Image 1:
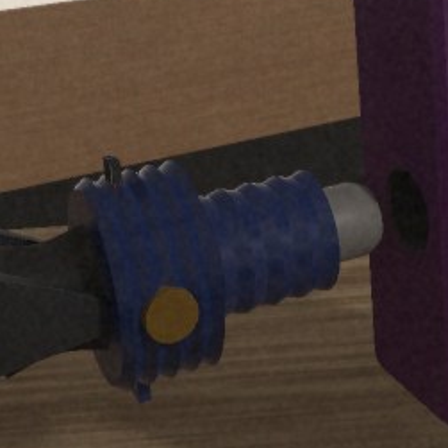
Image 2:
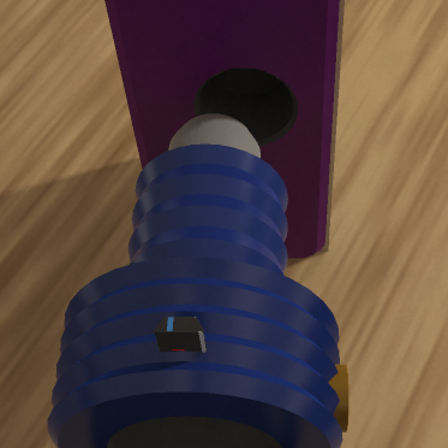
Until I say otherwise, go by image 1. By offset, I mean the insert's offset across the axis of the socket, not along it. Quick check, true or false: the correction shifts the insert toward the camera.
True
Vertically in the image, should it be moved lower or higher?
Lower
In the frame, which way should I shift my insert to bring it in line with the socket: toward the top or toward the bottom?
bottom
